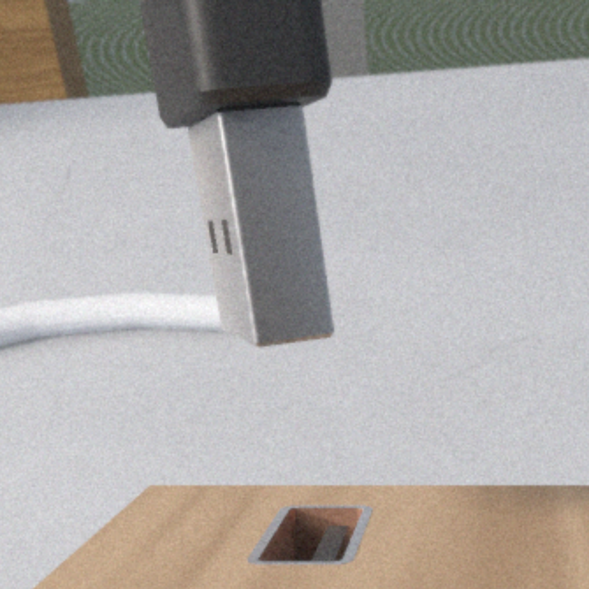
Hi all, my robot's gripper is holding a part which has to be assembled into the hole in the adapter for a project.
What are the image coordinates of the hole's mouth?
(314, 533)
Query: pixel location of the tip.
(275, 334)
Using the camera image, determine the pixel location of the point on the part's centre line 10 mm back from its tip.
(246, 152)
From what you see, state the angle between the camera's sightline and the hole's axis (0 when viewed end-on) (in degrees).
74.7°
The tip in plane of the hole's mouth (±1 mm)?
no
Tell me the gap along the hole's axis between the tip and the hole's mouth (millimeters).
12.0 mm
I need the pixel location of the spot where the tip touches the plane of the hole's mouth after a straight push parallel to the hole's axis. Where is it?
(287, 532)
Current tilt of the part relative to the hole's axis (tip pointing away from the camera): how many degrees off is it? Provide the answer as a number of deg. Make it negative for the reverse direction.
-1.0
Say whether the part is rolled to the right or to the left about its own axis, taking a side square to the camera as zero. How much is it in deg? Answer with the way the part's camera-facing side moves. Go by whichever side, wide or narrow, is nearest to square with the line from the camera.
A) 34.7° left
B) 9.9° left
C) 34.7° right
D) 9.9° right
D
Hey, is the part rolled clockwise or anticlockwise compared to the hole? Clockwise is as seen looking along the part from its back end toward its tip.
anticlockwise
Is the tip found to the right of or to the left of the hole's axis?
left
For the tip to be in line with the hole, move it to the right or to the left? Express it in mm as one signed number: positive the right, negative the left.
1.7
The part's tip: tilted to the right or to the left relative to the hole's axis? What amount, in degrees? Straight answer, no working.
right, 5.5°
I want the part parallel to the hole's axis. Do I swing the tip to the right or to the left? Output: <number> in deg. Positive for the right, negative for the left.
-5.5
